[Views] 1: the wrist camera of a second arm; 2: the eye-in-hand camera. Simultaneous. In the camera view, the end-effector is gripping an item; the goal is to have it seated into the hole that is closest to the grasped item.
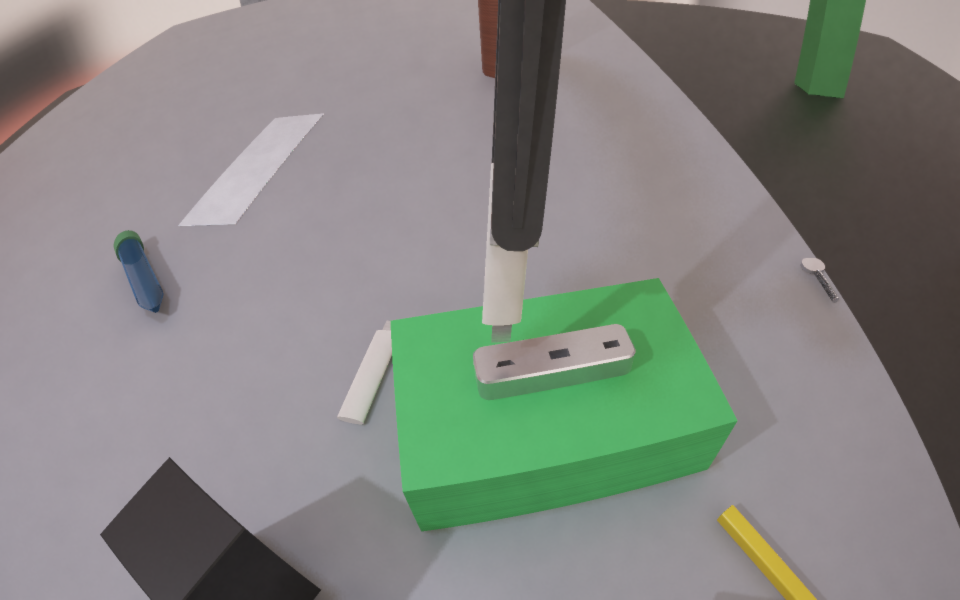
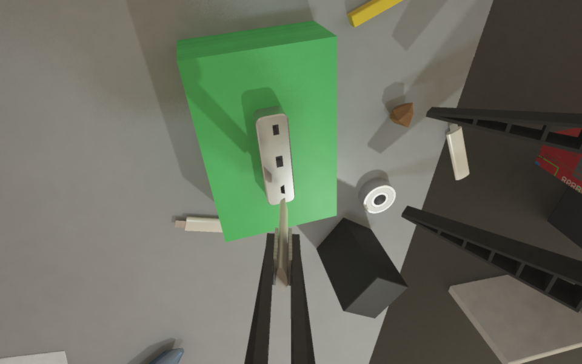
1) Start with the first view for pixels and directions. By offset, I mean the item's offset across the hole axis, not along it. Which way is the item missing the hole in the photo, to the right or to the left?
It's missing it to the left.
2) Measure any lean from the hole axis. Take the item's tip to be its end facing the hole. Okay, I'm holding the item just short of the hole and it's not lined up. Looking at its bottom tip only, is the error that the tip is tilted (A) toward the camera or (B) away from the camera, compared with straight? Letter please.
A
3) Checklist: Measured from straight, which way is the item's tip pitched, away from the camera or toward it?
The tip is pitched 14.9° toward the camera.
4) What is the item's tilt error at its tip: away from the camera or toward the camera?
The tip is off by 14.9° toward the camera.
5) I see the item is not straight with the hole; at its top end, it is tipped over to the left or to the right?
It is tipped to the right.
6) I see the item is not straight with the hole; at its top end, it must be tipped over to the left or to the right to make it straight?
It must be tipped to the left.
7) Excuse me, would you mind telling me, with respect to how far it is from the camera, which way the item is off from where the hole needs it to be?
Too far from the camera
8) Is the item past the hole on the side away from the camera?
Yes
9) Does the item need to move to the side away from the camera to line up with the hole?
No
